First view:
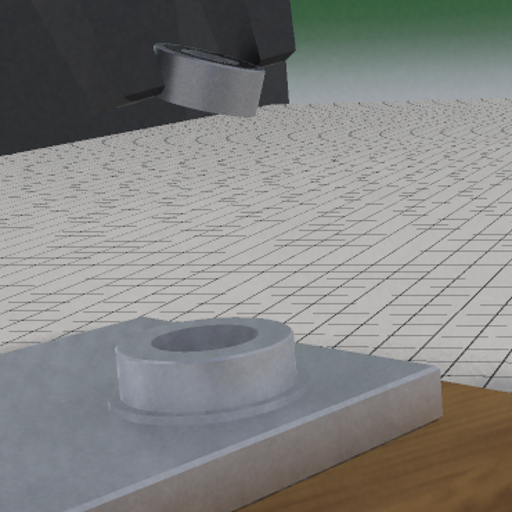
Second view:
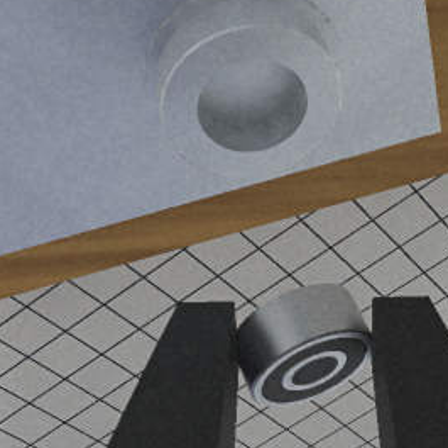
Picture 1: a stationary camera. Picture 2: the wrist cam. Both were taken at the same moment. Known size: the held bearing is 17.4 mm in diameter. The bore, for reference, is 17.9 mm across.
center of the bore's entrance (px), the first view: (205, 337)
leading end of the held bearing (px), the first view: (201, 102)
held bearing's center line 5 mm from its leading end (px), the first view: (207, 71)
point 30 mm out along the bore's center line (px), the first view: (188, 161)
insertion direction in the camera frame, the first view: [0.04, 0.98, 0.20]
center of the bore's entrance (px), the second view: (252, 107)
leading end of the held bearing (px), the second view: (293, 323)
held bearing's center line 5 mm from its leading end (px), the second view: (307, 355)
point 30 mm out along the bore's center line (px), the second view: (285, 232)
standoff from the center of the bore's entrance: 39.9 mm
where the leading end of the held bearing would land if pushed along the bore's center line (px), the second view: (249, 145)
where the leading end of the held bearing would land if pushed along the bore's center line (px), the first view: (223, 345)
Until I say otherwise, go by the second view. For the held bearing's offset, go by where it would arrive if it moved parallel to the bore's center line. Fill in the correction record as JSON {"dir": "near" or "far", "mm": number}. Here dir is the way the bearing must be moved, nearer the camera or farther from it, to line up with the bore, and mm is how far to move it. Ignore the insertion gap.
{"dir": "near", "mm": 7.2}
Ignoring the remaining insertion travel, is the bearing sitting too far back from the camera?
Yes.
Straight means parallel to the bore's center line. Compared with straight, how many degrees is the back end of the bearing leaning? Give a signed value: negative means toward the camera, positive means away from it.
+14°
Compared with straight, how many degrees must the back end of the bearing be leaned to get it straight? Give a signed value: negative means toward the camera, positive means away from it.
-14°
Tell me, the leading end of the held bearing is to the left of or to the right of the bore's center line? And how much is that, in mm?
left, 2.0 mm
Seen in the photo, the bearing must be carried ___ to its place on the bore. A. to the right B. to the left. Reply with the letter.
A
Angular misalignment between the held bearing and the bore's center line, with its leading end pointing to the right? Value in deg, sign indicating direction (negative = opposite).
-10
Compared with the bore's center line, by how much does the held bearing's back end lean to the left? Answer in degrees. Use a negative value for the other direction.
-10
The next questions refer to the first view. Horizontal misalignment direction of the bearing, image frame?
right
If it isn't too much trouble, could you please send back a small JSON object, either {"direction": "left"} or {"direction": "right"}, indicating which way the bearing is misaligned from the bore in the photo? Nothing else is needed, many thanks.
{"direction": "right"}
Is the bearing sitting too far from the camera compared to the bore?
No
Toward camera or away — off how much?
7.0 mm toward the camera.
